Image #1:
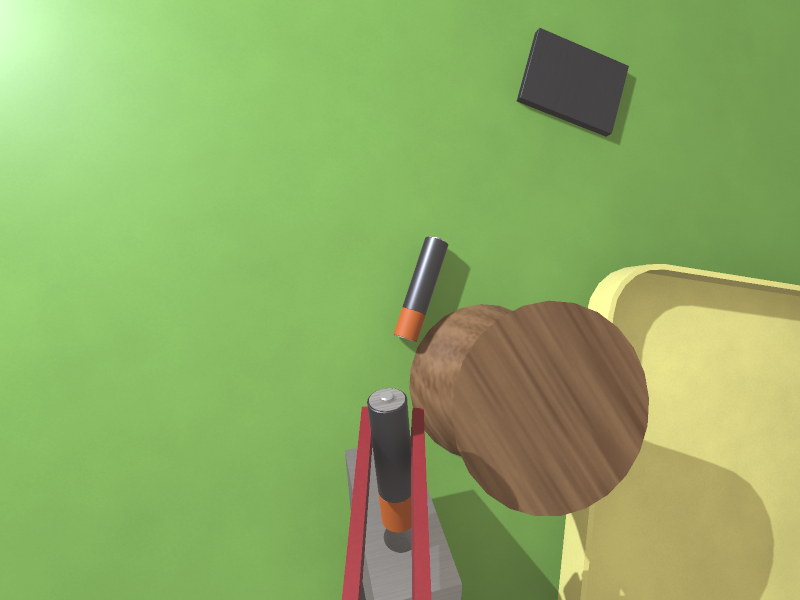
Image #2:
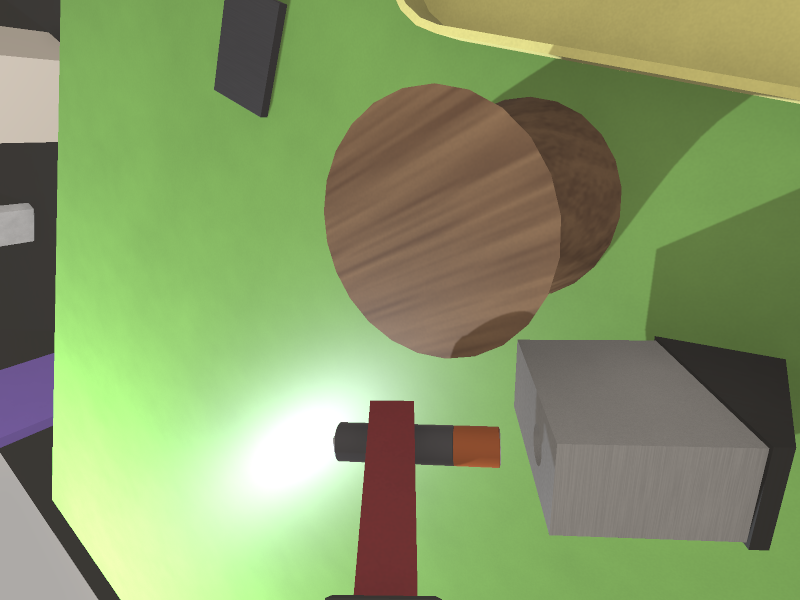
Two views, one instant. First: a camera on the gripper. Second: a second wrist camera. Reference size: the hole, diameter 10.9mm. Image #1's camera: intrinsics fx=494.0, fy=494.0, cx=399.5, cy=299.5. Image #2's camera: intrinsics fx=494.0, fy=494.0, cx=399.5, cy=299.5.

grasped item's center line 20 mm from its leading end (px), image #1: (394, 468)
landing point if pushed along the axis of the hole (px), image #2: (537, 447)
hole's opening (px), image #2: (537, 444)
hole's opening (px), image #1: (401, 536)
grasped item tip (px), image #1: (399, 518)
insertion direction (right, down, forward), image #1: [0.02, 0.87, 0.49]
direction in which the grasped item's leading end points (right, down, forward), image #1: [0.07, 0.90, 0.44]
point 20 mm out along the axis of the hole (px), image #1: (400, 492)
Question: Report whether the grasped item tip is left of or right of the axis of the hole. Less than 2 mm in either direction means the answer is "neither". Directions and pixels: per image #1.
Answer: neither
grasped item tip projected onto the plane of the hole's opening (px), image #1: (399, 538)
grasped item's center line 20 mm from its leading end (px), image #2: (424, 444)
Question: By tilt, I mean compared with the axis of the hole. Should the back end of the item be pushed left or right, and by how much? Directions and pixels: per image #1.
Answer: Right, 3°
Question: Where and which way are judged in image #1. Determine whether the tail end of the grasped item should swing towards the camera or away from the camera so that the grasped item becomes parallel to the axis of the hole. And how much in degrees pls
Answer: 4° towards
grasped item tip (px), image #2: (500, 447)
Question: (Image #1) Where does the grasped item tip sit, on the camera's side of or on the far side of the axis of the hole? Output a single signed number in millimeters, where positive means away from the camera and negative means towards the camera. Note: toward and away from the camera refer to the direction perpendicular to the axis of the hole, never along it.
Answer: -0.8
